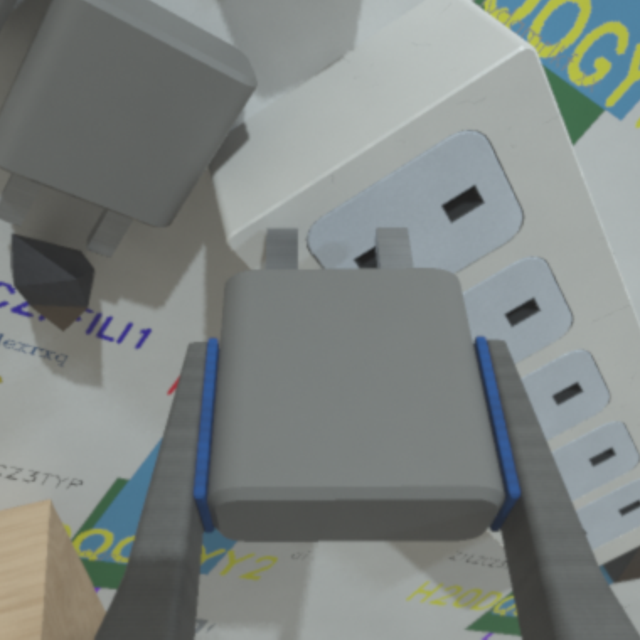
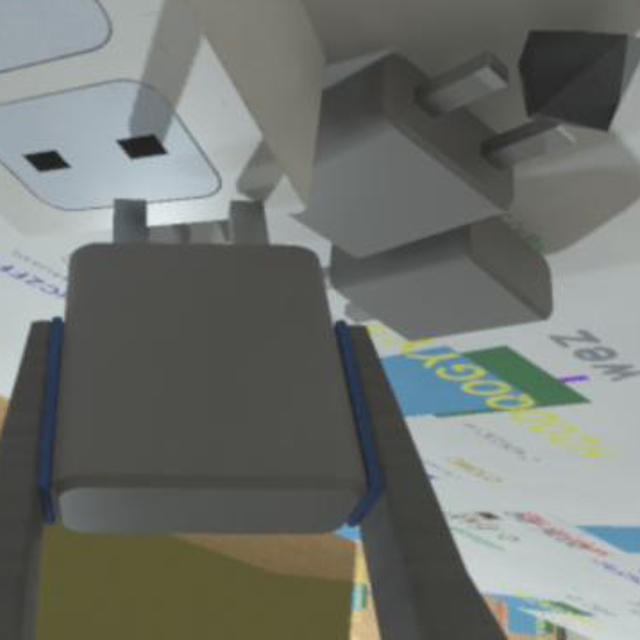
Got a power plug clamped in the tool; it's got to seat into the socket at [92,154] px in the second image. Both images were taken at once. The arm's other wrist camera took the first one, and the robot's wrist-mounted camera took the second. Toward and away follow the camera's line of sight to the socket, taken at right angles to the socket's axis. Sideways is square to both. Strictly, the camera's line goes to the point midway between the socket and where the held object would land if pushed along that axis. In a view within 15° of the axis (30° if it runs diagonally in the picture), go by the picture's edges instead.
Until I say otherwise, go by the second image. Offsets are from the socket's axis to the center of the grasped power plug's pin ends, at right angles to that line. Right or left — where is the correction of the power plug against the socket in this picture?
Left
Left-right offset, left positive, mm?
-20.0 mm
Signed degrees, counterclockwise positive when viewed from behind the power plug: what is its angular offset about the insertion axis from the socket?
-29
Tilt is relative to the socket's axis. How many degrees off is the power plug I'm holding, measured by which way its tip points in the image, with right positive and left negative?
-11°
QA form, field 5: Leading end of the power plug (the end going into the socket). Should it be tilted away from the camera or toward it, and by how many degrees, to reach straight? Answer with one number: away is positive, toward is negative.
-13°
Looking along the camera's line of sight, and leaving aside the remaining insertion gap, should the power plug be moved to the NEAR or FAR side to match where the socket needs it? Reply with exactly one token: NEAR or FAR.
NEAR
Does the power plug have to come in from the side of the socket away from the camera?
Yes
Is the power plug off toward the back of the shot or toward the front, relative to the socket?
Toward the back
